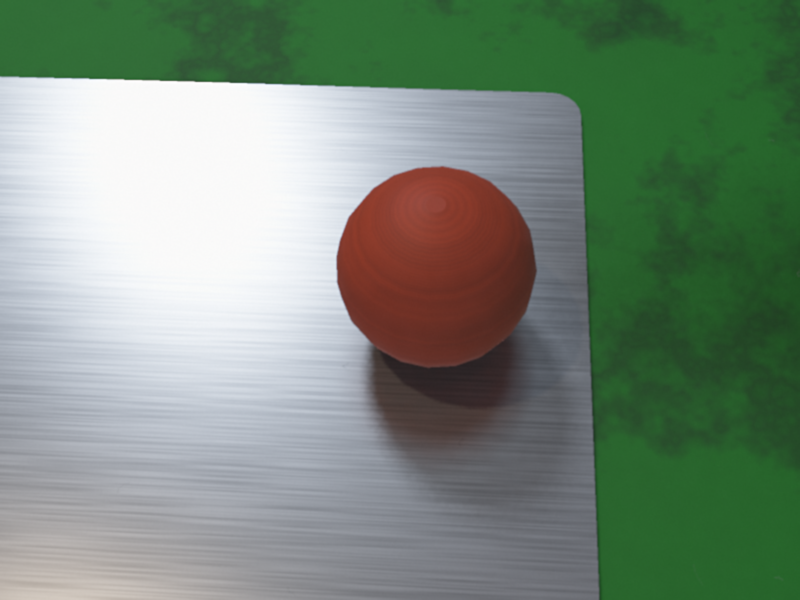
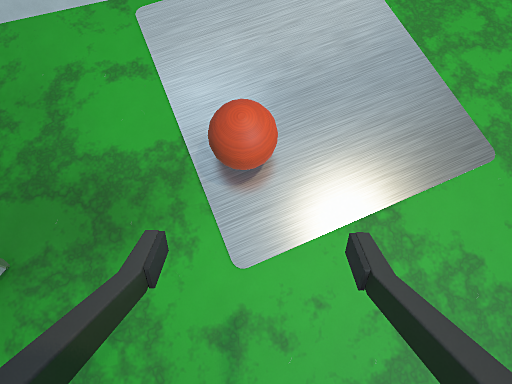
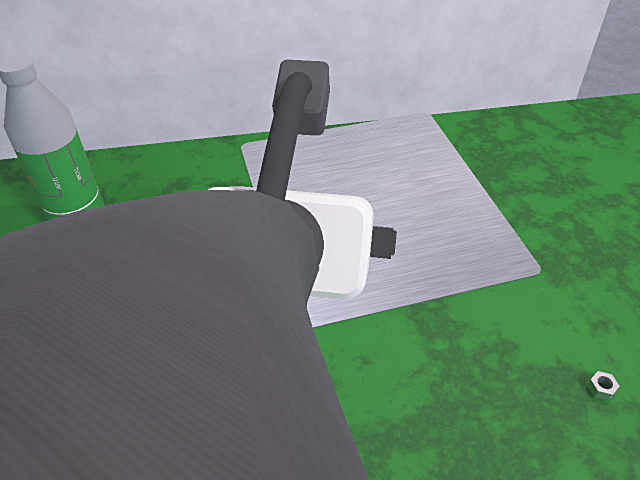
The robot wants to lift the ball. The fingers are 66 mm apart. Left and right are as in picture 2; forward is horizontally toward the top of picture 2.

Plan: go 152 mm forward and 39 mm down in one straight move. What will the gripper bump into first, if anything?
Nothing
